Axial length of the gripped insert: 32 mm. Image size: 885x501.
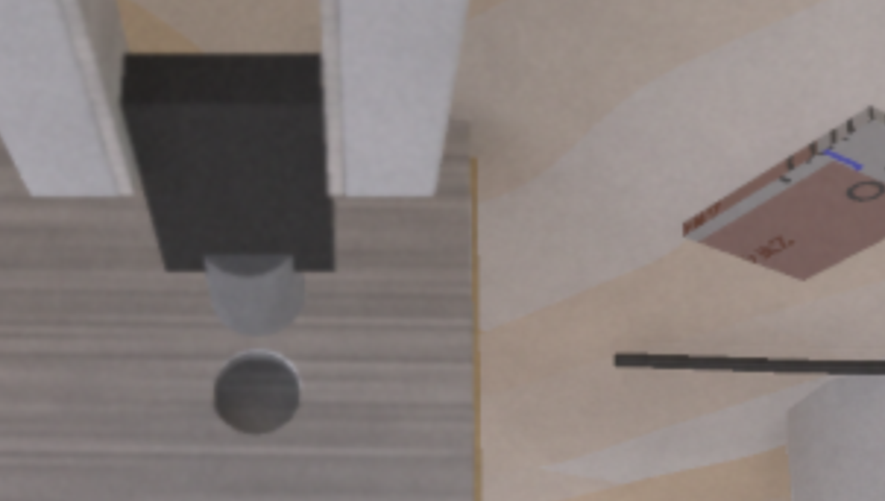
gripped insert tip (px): [258, 296]
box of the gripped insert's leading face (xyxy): [214, 258, 303, 336]
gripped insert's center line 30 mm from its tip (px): [227, 98]
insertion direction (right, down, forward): [-0.01, 0.28, 0.96]
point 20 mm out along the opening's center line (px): [241, 308]
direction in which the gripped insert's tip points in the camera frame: [0.00, 0.33, 0.94]
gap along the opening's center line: 18.3 mm
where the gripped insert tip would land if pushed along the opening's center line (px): [270, 373]
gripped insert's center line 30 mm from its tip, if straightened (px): [229, 114]
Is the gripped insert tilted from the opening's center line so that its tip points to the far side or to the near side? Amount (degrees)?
near side, 3°
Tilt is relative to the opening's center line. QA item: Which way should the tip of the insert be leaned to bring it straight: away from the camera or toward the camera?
The tip should be leaned 3° away from the camera.
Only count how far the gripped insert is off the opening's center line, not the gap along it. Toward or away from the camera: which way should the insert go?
Toward the camera
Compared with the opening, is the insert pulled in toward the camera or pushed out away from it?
Pushed out
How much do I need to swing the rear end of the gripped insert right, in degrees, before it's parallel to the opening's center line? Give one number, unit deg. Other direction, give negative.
0
